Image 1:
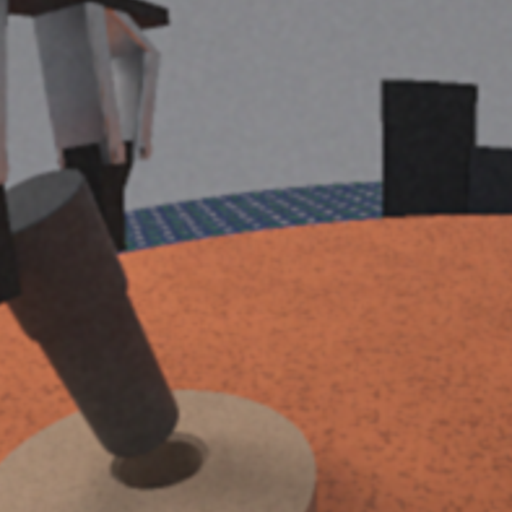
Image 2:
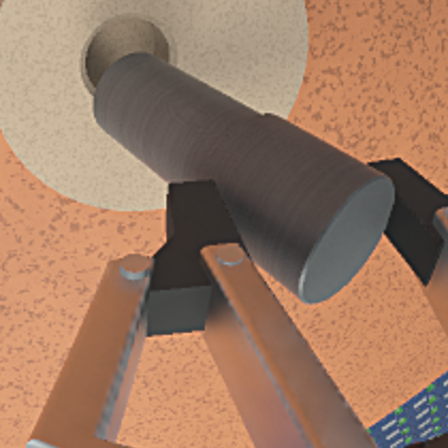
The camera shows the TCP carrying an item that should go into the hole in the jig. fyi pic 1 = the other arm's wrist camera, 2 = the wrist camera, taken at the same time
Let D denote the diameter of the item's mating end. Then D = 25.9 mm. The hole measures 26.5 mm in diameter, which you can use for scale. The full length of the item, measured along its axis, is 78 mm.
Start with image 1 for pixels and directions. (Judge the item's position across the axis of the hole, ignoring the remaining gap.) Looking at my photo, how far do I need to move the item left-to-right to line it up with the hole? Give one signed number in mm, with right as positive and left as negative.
+3.8 mm
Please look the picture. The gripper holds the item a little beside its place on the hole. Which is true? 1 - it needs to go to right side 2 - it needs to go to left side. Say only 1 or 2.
1
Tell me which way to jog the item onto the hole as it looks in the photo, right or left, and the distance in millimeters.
Right, 3.8 millimeters
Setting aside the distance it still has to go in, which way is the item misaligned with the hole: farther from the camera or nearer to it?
Farther
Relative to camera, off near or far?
Far
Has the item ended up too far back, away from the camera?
Yes
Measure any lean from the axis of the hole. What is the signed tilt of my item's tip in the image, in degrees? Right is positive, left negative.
11°
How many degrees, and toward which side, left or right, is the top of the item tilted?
11 degrees, left
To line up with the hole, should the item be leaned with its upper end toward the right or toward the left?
Its upper end should be leaned toward the right.
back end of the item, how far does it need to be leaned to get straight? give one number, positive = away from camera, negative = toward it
+15°
